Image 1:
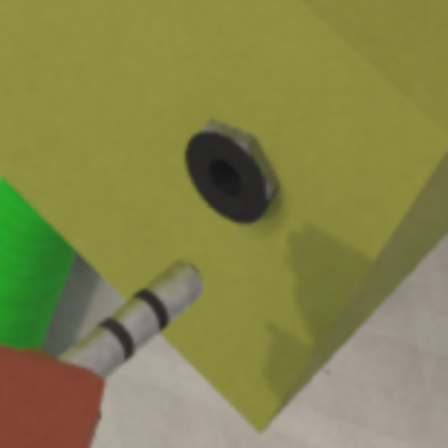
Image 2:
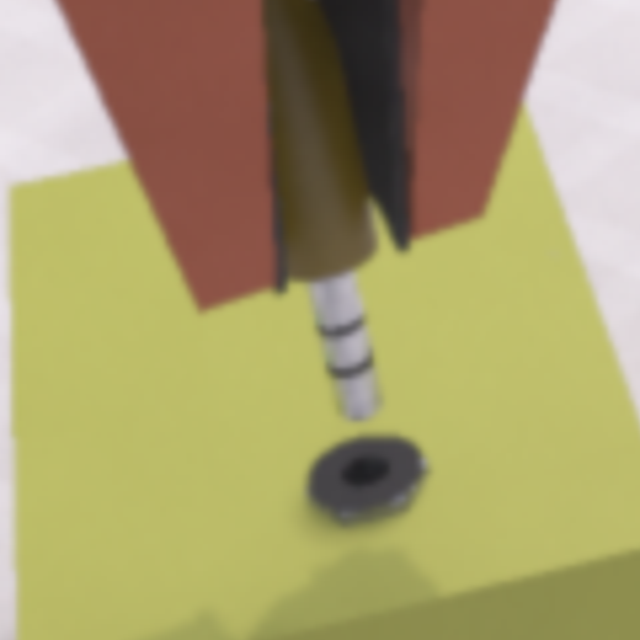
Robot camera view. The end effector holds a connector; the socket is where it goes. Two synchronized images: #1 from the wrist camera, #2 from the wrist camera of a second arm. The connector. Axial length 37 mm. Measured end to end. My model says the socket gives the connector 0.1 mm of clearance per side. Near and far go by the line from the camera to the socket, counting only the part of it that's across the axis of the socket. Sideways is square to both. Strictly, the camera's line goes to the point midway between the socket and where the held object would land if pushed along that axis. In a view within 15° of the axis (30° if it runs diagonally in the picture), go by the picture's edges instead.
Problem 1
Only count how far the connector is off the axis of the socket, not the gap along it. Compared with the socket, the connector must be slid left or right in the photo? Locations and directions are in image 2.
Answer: Left
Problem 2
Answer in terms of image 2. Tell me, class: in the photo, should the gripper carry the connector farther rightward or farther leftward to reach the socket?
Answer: It should carry it farther leftward.
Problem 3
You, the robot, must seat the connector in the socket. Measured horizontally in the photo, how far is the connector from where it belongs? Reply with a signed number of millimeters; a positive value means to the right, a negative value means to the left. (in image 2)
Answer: +0.7 mm
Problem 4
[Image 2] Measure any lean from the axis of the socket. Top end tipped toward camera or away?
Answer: away
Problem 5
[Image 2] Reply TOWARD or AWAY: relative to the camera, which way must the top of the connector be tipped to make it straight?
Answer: TOWARD
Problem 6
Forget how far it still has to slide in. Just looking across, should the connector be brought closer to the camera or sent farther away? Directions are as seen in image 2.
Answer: farther away
